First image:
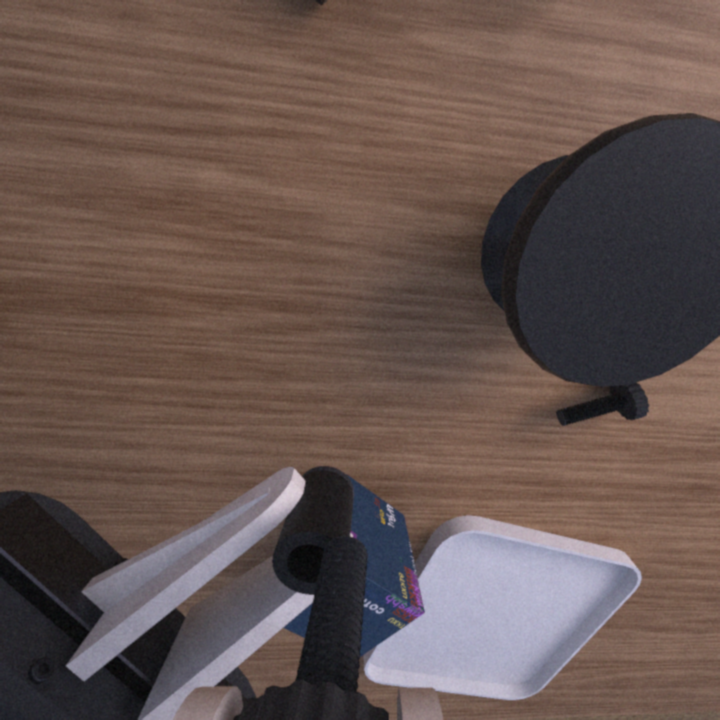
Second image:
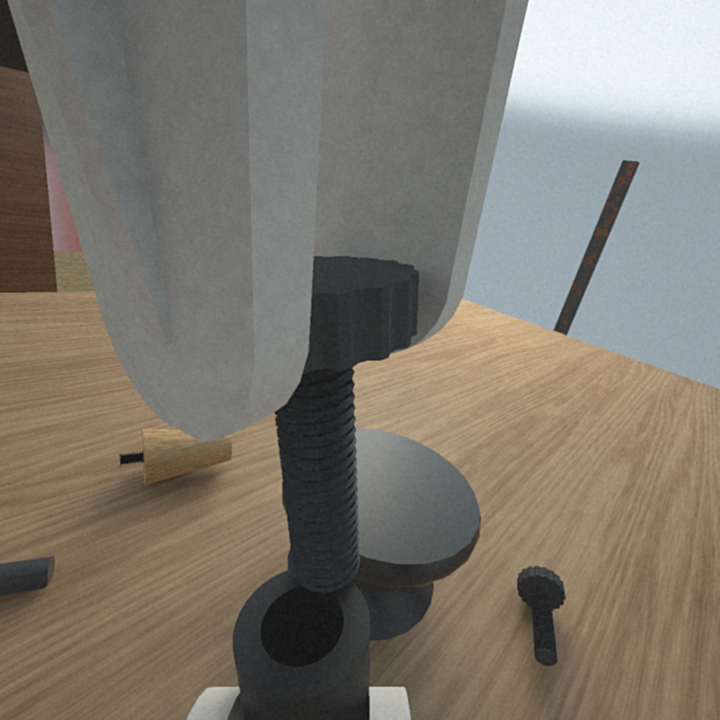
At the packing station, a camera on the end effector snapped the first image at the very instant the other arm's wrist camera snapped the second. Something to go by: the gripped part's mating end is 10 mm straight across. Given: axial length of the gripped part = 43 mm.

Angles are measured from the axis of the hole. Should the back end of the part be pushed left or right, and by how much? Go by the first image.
Right, 2°

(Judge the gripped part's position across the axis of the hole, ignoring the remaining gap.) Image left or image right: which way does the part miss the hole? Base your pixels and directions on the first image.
Image right

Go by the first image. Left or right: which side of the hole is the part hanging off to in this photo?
right

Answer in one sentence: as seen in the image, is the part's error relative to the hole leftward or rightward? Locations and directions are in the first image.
Its error is rightward.

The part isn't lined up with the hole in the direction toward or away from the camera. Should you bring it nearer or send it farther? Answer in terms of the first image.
Farther

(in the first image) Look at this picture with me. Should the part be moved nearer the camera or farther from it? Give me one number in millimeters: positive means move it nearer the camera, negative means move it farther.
-4.6 mm
